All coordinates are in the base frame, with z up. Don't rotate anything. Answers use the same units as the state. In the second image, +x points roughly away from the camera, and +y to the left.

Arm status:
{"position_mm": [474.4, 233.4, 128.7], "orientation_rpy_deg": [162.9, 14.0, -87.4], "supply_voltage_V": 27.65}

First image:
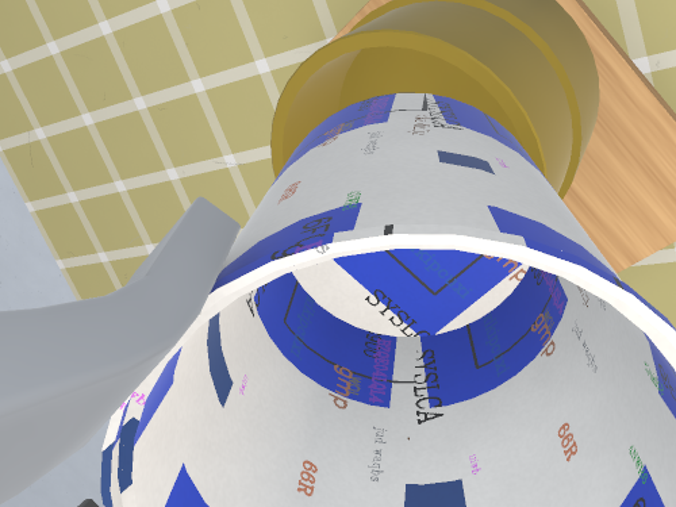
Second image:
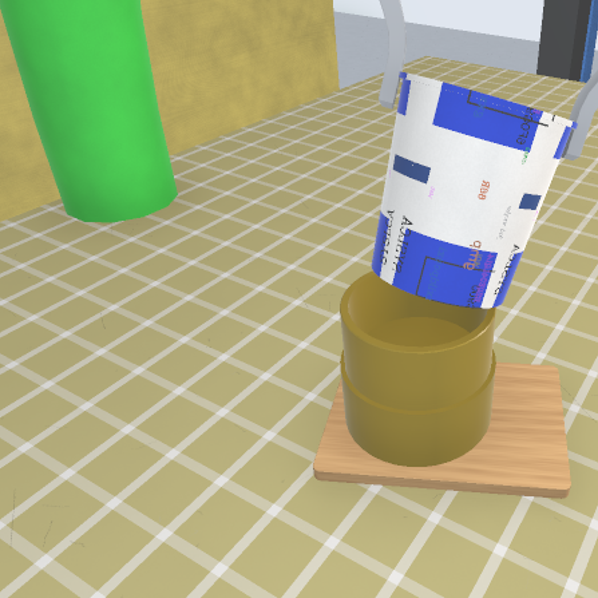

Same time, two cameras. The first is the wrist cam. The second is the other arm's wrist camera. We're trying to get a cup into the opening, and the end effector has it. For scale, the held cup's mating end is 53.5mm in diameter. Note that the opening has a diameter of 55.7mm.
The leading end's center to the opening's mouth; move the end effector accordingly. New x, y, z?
[473.2, 241.1, 118.6]
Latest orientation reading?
[162.9, 14.0, -87.4]
